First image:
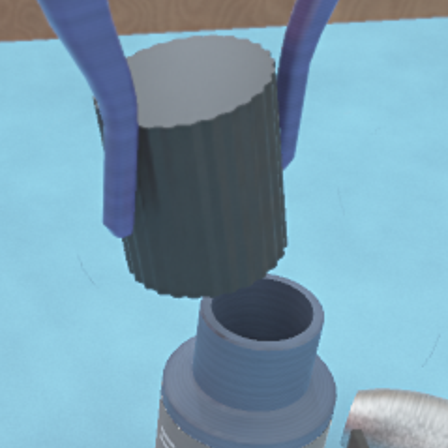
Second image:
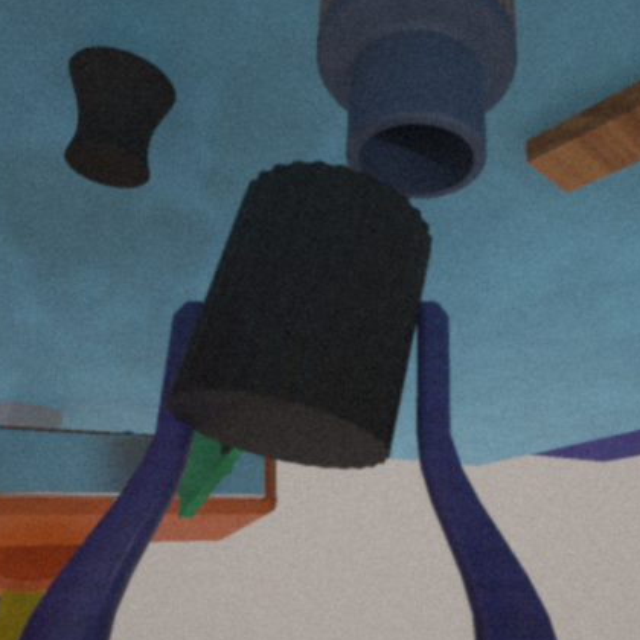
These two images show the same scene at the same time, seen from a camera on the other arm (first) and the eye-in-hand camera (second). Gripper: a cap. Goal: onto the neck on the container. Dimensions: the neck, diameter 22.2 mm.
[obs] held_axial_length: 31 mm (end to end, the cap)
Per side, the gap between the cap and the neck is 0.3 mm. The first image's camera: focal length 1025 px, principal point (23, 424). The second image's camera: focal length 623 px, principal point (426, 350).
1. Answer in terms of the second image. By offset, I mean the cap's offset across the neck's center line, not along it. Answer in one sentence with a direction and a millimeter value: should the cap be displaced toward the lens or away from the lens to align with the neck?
It should be displaced 4.1 mm away from the lens.

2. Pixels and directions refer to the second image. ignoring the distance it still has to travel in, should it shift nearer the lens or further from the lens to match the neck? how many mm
further from the lens, 4.1 mm

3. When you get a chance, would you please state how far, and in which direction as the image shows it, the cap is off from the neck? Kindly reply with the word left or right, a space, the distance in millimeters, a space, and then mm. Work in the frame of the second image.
left 11.3 mm

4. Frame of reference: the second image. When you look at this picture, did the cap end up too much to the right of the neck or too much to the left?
left

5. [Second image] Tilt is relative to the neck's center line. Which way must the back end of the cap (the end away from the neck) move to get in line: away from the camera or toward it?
Away from the camera

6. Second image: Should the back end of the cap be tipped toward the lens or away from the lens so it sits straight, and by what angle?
Away from the lens, 6°

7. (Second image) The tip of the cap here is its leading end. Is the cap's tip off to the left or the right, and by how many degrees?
The right, 10°

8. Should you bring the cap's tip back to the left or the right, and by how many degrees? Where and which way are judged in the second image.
The left, 10°

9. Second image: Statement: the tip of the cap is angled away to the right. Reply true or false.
true
